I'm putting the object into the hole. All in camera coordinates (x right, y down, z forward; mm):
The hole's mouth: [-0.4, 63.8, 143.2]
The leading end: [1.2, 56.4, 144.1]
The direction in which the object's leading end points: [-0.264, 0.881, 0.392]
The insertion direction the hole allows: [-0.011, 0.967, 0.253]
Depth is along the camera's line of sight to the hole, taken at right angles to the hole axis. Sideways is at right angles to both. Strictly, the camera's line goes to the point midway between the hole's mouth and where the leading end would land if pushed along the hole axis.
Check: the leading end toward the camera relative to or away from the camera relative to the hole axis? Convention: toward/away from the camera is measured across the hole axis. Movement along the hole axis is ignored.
away

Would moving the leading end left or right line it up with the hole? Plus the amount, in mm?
left, 1.5 mm

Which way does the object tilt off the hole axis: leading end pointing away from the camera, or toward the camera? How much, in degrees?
away, 9°

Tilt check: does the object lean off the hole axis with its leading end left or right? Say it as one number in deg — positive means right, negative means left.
-15
